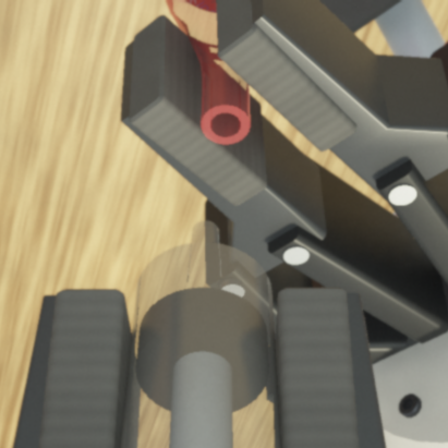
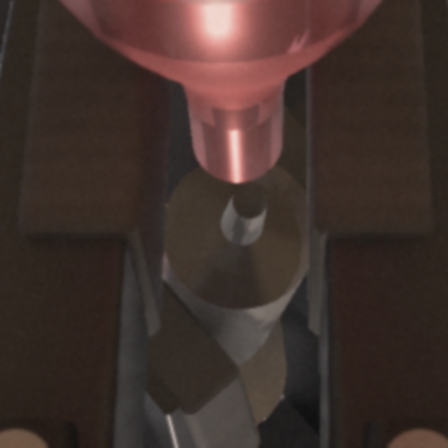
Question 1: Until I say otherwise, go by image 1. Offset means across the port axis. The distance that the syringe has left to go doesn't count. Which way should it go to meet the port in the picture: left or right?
Right
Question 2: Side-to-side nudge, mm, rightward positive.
2.6 mm
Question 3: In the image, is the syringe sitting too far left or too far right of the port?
Left
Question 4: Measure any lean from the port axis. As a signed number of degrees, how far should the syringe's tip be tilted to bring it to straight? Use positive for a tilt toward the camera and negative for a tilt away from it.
+8°
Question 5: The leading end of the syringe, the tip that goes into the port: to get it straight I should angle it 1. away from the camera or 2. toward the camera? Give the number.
2
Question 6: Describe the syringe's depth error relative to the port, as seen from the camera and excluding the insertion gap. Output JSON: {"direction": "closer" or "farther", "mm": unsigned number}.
{"direction": "closer", "mm": 2.0}
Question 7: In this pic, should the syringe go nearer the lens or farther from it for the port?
Farther
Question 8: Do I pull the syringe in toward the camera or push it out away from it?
Push it out away from the camera, 2.0 mm.
